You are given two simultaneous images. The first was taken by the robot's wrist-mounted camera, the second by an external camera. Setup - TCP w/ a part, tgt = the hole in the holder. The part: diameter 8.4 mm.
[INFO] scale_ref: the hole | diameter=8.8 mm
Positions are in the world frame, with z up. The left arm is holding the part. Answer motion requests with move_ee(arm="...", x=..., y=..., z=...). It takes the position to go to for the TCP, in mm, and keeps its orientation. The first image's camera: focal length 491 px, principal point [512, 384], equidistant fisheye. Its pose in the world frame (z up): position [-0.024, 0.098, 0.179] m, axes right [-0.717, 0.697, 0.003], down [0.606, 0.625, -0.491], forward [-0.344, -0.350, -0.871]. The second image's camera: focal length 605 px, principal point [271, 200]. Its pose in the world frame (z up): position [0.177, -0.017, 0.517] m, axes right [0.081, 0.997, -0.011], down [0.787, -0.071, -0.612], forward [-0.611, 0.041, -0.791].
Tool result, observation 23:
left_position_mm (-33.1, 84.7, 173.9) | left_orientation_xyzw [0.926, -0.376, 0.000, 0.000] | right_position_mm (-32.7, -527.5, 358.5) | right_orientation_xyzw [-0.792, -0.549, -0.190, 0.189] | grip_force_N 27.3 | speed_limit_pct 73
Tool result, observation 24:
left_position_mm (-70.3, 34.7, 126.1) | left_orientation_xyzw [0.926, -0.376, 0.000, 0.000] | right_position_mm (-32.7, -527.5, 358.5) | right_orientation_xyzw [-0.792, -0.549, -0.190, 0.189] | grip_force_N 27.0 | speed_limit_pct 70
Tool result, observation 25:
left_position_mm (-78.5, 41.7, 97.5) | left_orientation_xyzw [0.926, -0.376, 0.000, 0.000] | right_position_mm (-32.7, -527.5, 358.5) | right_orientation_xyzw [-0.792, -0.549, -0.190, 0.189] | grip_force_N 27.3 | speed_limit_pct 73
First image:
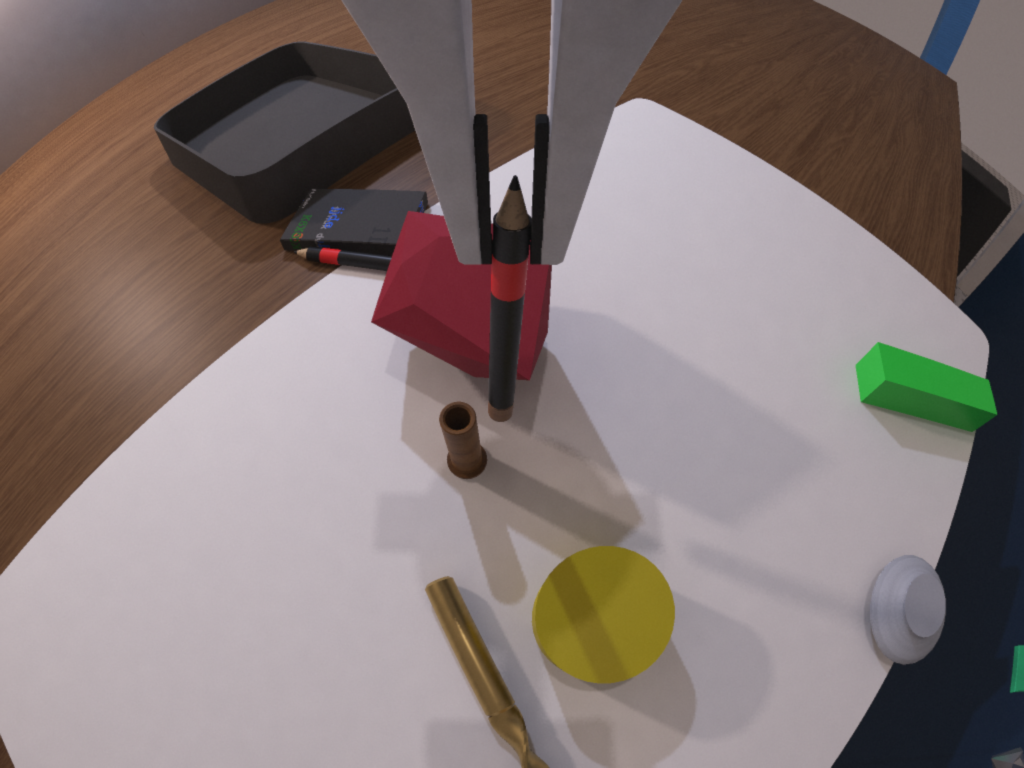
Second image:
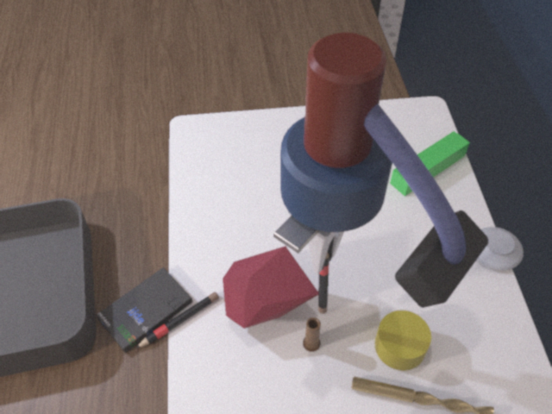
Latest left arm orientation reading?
[0.926, -0.376, 0.000, 0.000]
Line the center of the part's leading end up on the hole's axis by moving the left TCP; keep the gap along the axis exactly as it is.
move_ee(arm="left", x=-67.2, y=32.2, z=97.5)
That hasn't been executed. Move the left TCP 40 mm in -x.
move_ee(arm="left", x=-118.5, y=41.7, z=97.5)
